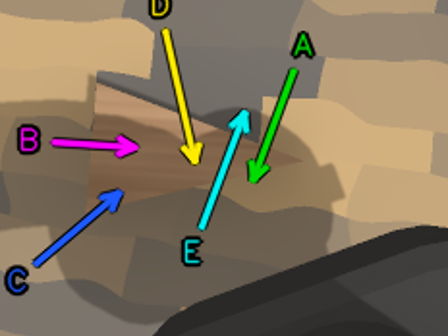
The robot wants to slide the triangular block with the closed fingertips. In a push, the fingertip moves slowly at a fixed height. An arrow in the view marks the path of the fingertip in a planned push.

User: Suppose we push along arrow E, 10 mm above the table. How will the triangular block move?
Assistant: It slides, and turns counterclockwise by about 40° (seen from above).

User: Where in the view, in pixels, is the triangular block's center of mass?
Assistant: (166, 151)

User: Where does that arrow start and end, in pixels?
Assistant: From (201, 227) to (244, 113)
